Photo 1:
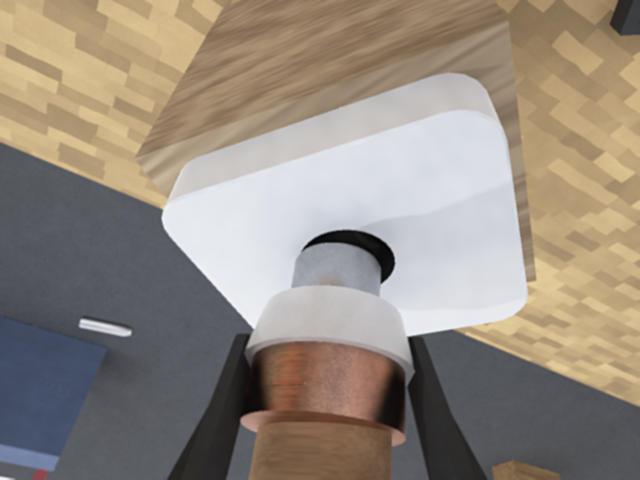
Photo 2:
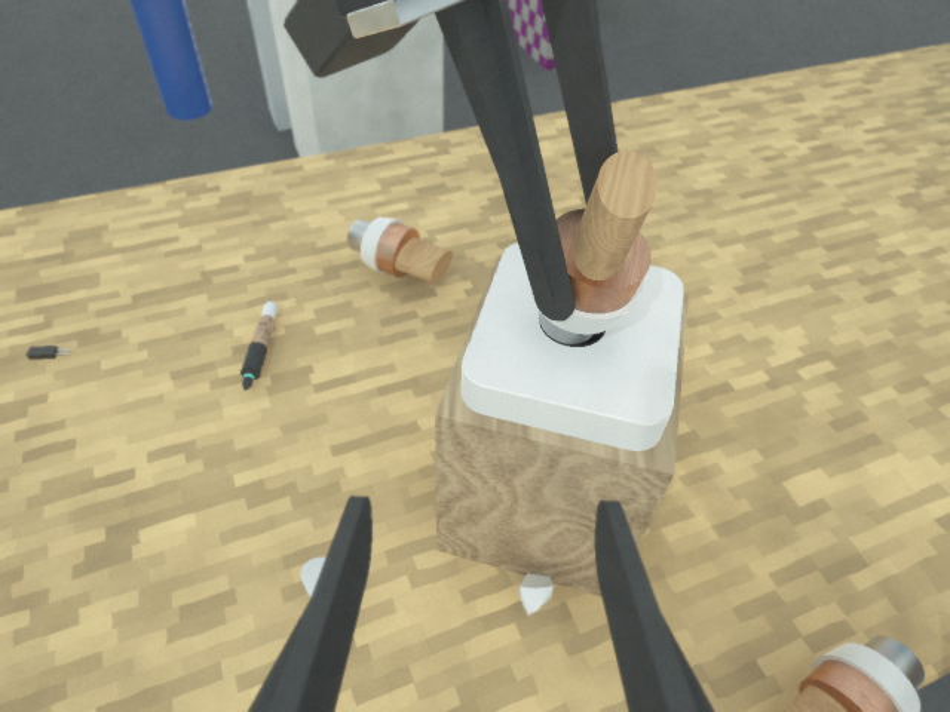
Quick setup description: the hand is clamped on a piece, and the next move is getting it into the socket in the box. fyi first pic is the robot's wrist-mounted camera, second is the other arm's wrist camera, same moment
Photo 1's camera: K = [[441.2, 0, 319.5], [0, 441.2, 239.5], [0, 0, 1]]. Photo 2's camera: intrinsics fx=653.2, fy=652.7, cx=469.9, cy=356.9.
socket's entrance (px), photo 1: (346, 263)
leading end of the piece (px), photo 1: (337, 265)
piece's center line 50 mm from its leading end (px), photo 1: (320, 453)
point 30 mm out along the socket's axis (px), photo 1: (345, 354)
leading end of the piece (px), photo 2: (566, 320)
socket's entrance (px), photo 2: (572, 322)
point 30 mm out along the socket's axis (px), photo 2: (584, 268)
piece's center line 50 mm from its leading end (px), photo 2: (603, 238)
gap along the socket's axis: 2 mm
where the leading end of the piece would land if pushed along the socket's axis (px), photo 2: (566, 324)
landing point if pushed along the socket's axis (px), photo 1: (337, 259)
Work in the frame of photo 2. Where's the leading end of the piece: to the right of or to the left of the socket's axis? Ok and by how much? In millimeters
left, 2 mm
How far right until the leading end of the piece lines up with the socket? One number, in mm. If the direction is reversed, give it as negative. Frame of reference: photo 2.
2
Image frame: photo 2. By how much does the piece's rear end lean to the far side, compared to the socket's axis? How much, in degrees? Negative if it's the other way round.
-7
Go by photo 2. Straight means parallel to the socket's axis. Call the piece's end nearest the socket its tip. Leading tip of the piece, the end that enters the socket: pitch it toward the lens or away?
Toward the lens
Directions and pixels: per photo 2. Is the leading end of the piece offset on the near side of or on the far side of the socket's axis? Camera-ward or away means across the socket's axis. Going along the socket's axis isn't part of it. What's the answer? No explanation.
near side
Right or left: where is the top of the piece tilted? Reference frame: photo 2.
right
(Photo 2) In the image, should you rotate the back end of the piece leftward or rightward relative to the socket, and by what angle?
Leftward, 8°
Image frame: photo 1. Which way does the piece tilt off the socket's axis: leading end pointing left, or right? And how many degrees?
right, 3°
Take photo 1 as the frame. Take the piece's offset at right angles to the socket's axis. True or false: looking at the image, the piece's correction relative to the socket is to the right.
True
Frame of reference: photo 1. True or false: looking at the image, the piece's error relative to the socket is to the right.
False
